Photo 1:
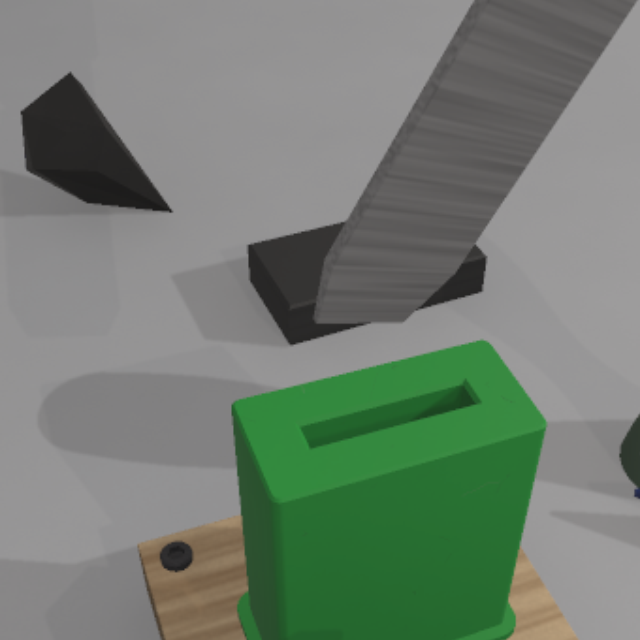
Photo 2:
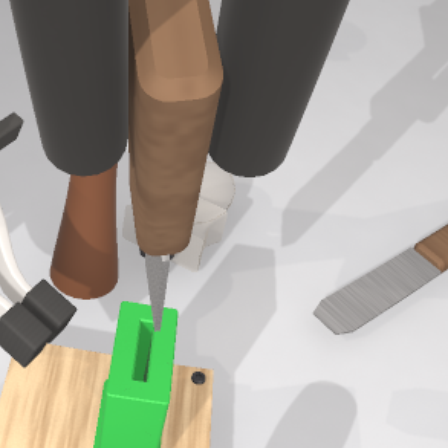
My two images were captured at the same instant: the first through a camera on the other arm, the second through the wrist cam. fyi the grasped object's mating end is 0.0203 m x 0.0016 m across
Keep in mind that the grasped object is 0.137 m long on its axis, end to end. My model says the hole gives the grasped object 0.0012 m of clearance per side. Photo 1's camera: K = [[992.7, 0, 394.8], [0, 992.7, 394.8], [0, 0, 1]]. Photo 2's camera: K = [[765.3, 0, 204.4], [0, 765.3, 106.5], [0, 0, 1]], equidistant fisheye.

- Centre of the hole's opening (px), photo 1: (389,412)
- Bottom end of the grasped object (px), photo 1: (360,320)
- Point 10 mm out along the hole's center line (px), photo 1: (393,353)
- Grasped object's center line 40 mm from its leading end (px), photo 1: (559,2)
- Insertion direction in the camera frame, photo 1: [-0.05, 0.72, 0.70]
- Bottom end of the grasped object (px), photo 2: (151,302)
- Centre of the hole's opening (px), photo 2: (144,349)
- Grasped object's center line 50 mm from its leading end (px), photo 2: (156,248)
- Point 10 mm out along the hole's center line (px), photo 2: (147,328)
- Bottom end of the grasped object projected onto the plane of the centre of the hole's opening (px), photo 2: (145,338)
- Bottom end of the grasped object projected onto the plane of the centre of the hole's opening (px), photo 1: (357,421)
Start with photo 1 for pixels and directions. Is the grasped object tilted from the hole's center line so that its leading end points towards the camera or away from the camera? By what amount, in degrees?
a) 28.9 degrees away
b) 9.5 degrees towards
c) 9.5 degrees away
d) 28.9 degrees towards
b
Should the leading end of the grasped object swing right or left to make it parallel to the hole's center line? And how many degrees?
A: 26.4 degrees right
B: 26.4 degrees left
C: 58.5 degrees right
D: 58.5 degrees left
A
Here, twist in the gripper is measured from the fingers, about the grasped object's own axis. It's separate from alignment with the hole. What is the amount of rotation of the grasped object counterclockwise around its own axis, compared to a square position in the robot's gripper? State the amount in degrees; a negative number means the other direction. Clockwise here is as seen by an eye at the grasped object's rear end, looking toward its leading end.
7.2
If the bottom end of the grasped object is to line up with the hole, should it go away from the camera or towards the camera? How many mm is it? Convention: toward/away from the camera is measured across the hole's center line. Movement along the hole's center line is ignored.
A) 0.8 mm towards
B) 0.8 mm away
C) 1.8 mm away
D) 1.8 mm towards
C
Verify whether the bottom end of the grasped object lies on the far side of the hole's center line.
No
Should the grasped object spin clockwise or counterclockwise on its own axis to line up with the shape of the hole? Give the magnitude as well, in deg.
Clockwise, 15.2 degrees
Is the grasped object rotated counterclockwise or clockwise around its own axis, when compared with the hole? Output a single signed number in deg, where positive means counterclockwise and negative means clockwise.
15.2
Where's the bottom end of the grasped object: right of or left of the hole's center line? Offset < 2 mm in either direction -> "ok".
Left
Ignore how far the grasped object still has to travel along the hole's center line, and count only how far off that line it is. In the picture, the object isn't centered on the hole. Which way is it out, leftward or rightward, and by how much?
Leftward, 4.1 mm
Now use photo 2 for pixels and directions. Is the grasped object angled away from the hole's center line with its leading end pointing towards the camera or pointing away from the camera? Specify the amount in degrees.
Away, 27.9 degrees
